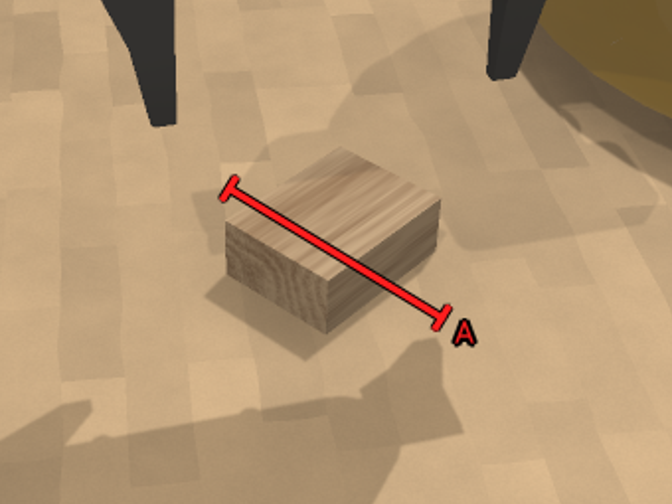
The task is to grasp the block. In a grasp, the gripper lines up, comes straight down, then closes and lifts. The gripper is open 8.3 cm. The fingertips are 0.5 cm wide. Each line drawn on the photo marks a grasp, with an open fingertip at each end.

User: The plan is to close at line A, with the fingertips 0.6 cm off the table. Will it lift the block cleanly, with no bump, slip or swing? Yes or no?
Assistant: Yes
